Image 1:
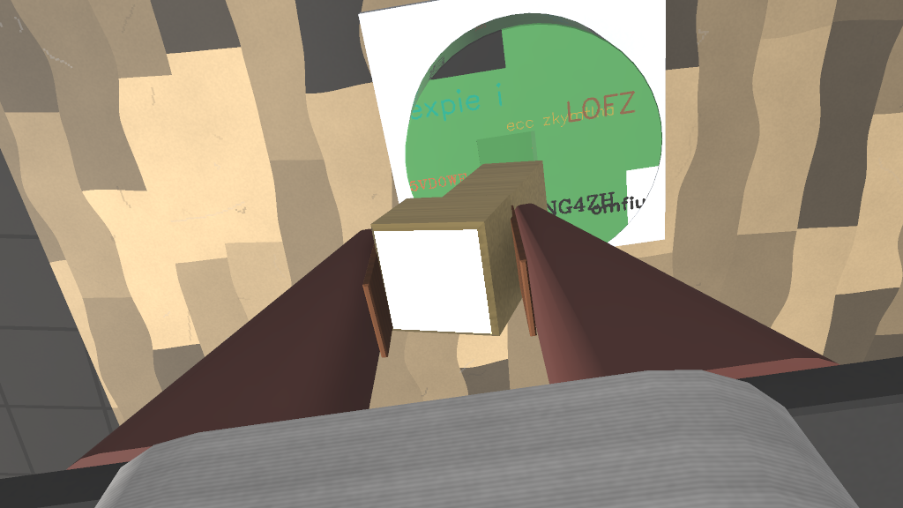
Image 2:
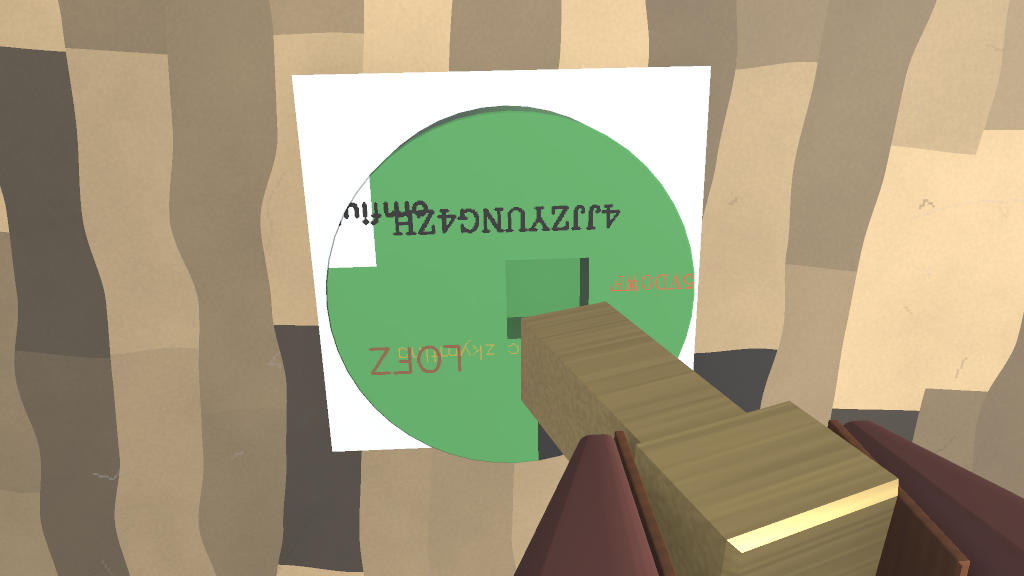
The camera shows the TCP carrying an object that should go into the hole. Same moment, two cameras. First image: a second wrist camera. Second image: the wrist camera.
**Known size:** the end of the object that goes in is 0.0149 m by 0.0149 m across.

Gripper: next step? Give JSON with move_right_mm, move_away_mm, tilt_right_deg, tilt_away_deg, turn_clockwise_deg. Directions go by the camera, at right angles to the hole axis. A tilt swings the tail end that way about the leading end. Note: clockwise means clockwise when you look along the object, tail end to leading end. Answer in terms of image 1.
{"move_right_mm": -0.1, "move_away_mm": 1.0, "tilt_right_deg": 19, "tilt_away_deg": 10, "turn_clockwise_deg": 1}
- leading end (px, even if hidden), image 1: [516, 190]
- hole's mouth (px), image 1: [508, 162]
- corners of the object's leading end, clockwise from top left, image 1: [488, 166], [540, 163], [545, 215], [494, 216]
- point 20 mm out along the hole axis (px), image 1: [515, 189]
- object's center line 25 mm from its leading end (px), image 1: [485, 224]
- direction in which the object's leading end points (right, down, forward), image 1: [0.35, -0.38, 0.86]
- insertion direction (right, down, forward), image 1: [-0.01, -0.47, 0.88]
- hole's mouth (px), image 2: [547, 298]
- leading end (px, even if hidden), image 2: [560, 348]
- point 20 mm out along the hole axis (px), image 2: [558, 335]
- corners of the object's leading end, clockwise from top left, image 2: [524, 319], [597, 305], [594, 374], [524, 390]
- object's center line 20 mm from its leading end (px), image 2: [624, 413]
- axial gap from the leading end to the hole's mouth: 0.0231 m
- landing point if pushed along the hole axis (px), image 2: [547, 303]
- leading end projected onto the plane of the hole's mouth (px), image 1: [508, 159]
